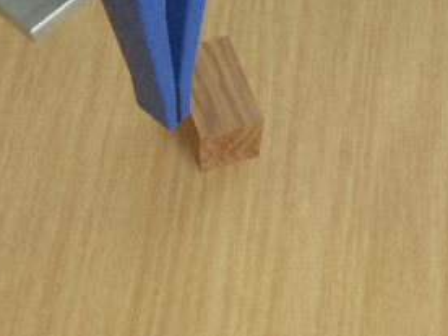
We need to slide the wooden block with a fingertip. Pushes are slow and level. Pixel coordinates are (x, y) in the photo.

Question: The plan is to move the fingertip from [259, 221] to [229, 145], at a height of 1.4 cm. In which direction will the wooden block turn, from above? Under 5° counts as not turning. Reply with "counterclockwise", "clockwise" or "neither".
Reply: neither
